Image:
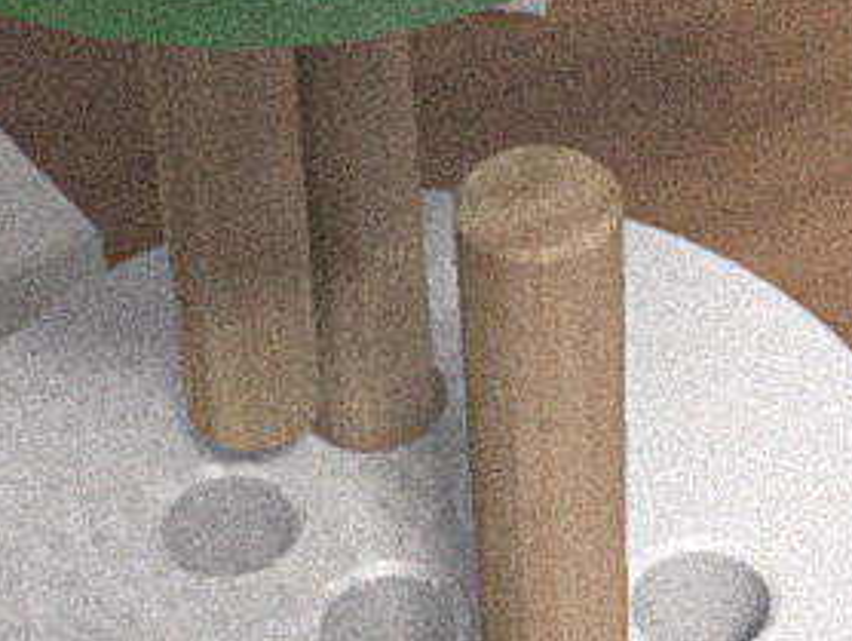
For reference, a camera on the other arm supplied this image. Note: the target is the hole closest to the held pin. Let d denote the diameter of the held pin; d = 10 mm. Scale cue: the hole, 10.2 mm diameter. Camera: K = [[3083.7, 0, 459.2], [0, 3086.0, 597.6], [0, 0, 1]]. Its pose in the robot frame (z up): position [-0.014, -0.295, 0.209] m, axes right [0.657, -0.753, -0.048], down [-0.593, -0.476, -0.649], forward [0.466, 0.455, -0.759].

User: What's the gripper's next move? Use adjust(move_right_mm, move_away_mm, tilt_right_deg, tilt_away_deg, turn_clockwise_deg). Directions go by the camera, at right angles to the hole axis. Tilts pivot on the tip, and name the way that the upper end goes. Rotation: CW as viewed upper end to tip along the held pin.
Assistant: adjust(-3.2, -4.4, -2, 0, 0)
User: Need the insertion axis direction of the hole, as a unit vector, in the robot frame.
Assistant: [0.00, 0.00, -1.00]
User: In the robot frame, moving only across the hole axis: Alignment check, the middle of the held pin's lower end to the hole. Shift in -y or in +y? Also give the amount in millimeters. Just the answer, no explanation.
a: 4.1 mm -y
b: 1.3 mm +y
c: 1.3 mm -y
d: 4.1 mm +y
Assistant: c
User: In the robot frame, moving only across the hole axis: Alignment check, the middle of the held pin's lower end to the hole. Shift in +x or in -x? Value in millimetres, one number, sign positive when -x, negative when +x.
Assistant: +5.3
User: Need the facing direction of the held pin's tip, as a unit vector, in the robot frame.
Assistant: [-0.02, 0.02, -1.00]
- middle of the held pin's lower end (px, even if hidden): (254, 406)
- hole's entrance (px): (228, 518)
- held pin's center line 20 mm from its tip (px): (233, 204)
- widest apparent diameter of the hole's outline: 137 px
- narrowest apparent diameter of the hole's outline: 100 px
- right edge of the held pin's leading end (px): (313, 399)
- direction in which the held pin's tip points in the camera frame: [0.02, 0.65, 0.76]
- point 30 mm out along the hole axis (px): (181, 221)
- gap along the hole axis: 7.0 mm
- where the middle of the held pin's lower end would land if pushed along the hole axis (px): (263, 470)
